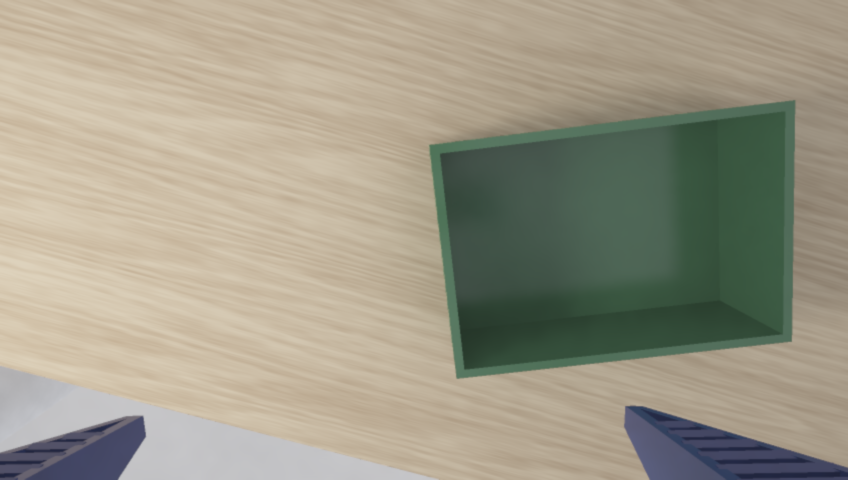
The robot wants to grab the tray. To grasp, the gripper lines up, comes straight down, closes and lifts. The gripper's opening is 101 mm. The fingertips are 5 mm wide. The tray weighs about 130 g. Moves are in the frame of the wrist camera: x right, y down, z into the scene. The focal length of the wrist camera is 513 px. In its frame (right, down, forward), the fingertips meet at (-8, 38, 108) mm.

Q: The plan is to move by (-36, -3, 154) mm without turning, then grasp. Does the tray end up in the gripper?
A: No

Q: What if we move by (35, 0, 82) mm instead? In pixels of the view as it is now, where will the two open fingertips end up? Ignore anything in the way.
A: (360, 345) and (632, 340)

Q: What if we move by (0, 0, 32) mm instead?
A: (209, 382) and (578, 375)

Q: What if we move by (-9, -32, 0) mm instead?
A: (102, 274) and (581, 263)

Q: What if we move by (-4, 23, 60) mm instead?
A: (231, 430) and (539, 424)

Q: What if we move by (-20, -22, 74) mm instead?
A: (202, 287) and (487, 281)

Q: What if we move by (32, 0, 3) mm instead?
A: (299, 420) and (765, 411)
